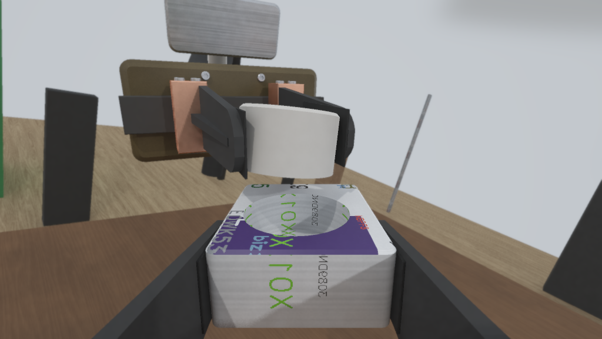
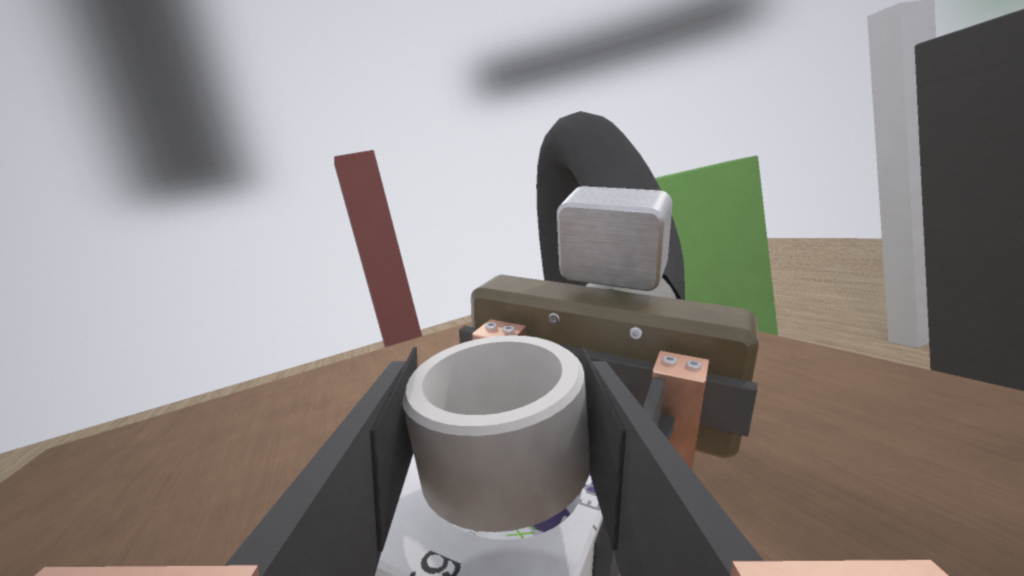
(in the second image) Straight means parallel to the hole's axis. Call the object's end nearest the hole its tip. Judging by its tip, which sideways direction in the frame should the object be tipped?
Left
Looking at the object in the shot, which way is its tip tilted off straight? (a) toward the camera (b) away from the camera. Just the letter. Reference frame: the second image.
b
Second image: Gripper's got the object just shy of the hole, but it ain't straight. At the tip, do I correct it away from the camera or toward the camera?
Toward
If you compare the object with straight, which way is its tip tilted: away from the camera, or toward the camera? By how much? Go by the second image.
Away from the camera, 2.2 degrees
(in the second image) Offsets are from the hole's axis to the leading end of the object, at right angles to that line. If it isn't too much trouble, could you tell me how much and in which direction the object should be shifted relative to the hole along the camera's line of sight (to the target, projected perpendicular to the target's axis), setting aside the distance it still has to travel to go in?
11.3 mm away from the camera
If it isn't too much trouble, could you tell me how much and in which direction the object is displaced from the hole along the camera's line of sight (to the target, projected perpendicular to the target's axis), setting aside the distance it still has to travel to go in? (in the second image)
11.3 mm toward the camera
